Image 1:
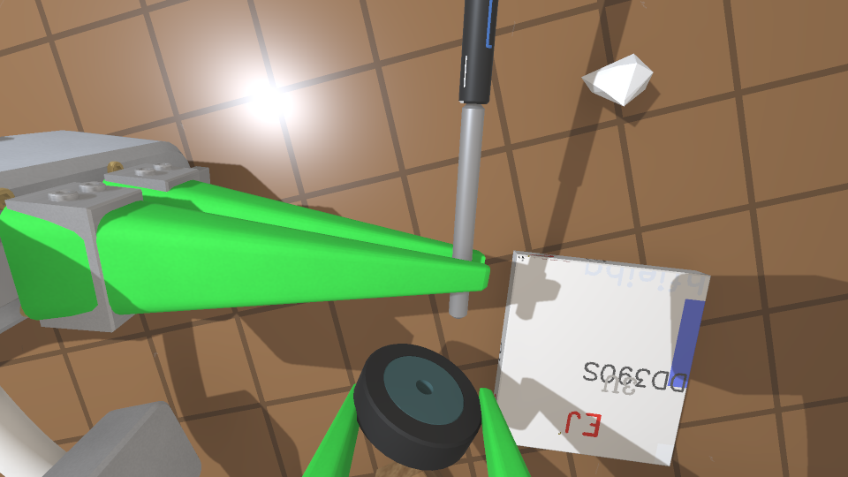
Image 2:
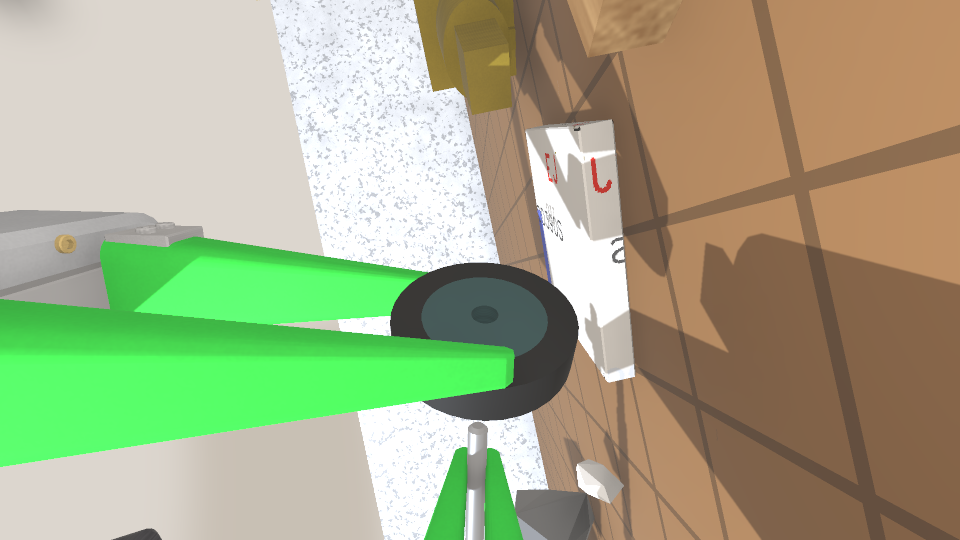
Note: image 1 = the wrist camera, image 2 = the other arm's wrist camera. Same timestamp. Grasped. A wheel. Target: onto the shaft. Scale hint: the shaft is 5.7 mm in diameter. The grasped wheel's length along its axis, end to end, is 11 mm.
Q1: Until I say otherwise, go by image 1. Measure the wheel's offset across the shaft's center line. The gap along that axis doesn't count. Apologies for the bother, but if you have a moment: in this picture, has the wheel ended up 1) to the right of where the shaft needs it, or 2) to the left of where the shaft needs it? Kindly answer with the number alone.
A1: 2

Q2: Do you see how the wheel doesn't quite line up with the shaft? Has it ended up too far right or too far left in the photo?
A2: It's ended up too far left.

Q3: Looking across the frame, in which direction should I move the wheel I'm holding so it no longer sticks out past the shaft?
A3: To the right.

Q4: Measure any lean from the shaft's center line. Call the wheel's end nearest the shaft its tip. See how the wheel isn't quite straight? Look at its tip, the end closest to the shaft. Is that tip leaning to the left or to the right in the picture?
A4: Right

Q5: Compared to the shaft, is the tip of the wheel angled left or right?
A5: Right.
